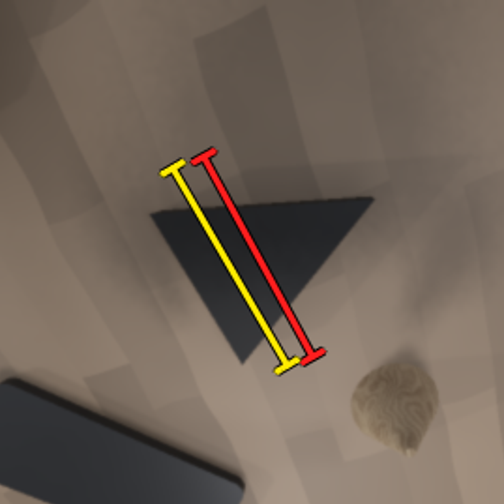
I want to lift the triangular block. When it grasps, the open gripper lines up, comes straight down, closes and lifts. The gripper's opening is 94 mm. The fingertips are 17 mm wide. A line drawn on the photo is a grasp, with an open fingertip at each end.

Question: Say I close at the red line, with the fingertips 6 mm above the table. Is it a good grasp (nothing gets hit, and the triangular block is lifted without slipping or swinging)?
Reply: Yes
